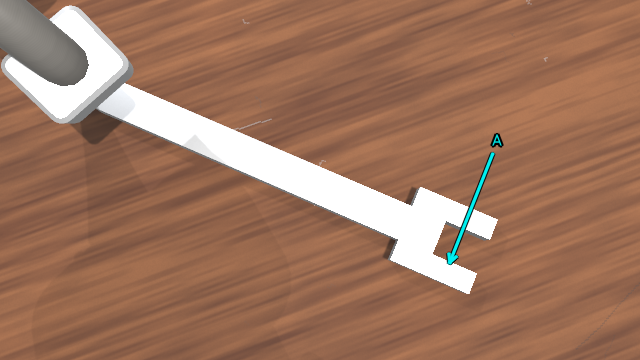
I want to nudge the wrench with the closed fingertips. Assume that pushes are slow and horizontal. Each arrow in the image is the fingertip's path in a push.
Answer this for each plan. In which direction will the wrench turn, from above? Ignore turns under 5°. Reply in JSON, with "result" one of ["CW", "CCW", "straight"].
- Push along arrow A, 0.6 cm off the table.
{"result": "CW"}
